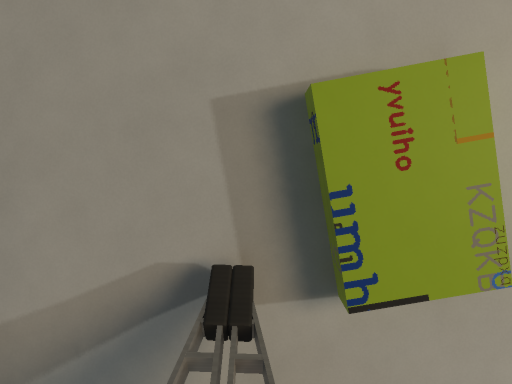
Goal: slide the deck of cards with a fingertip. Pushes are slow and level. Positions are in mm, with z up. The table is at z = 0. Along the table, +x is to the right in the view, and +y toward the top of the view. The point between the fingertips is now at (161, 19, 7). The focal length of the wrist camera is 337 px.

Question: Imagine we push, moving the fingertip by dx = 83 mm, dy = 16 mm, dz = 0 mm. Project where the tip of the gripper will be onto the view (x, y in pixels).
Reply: (448, 233)

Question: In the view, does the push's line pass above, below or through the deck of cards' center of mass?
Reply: Below it

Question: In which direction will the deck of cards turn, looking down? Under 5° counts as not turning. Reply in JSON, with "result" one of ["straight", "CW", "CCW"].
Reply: {"result": "CCW"}

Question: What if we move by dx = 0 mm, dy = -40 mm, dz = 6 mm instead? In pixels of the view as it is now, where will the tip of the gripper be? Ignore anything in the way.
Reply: (232, 379)
